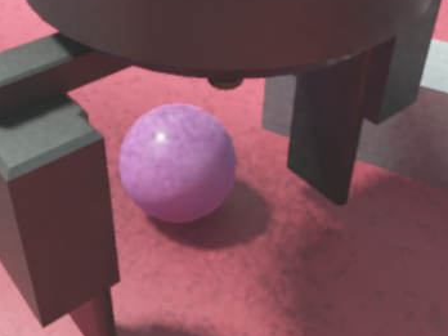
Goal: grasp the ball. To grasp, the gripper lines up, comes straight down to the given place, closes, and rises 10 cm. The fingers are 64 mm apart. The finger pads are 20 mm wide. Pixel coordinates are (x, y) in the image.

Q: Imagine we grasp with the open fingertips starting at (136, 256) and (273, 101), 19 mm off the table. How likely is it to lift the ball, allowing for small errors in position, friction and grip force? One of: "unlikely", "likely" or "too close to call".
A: too close to call
